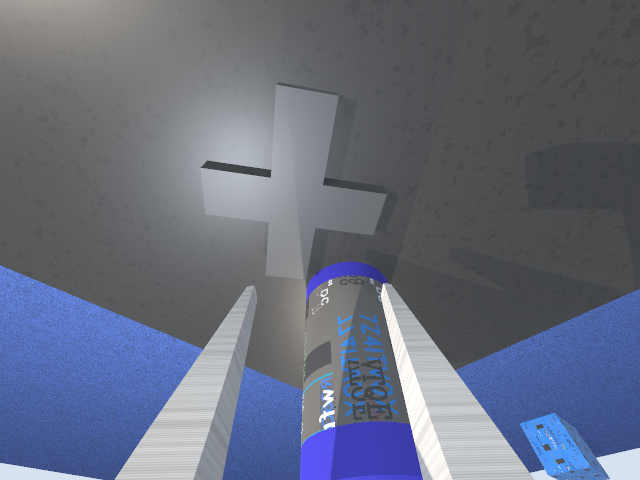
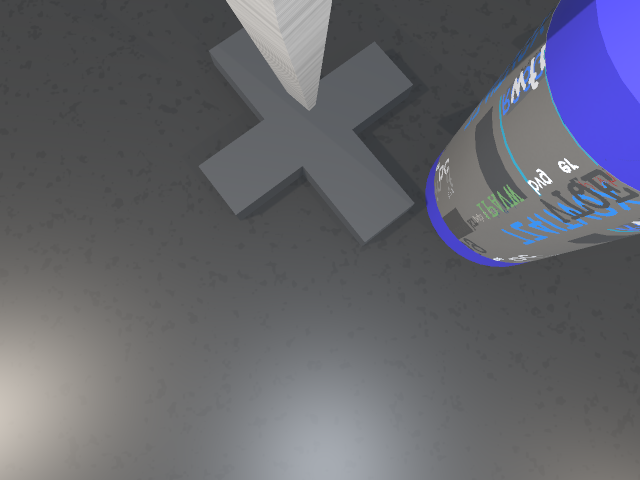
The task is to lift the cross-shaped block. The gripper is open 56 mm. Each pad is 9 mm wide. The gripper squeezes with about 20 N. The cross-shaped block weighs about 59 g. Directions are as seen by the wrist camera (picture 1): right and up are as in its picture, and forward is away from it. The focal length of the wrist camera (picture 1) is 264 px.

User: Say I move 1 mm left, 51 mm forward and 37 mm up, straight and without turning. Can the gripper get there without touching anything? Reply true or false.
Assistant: false

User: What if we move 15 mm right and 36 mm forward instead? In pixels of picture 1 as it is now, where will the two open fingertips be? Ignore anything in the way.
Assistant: (296, 279) and (392, 277)

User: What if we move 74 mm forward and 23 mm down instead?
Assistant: (280, 303) and (358, 302)

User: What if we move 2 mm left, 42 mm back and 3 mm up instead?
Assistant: (212, 310) and (409, 307)

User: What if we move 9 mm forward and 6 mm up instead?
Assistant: (260, 274) and (377, 272)

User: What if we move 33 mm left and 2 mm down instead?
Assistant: (182, 296) and (308, 294)

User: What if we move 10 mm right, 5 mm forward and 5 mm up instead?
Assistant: (280, 279) and (401, 277)

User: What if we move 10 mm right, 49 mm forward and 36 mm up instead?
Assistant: (290, 218) and (379, 217)

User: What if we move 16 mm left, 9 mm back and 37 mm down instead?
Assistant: (211, 387) and (348, 384)
